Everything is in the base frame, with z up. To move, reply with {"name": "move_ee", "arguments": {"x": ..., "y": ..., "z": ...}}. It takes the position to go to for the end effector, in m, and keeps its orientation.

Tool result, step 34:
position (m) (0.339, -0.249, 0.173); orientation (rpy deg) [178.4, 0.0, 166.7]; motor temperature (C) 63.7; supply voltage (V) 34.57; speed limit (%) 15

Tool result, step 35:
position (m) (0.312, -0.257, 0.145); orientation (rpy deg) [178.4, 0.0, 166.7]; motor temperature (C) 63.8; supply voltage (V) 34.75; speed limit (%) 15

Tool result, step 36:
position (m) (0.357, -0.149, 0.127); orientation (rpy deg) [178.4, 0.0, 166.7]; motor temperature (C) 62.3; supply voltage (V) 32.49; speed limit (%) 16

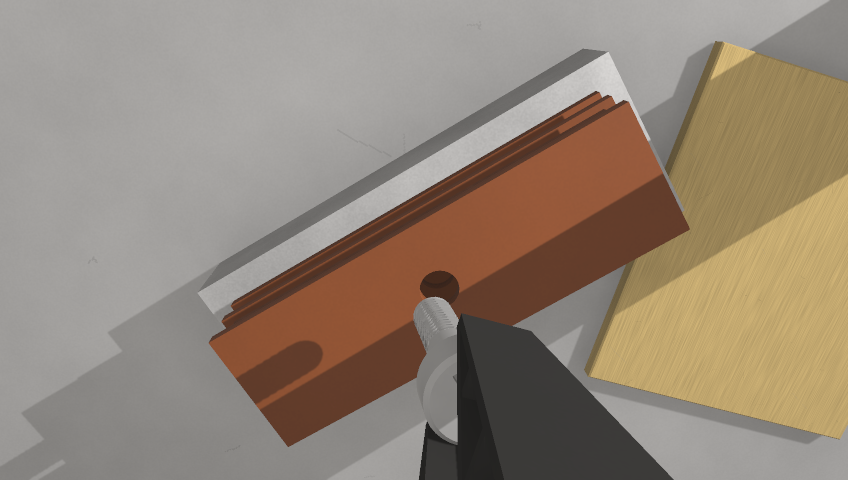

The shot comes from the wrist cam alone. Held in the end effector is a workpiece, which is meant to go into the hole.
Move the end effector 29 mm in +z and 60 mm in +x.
{"name": "move_ee", "arguments": {"x": 0.417, "y": -0.149, "z": 0.156}}
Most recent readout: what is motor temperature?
62.3 C
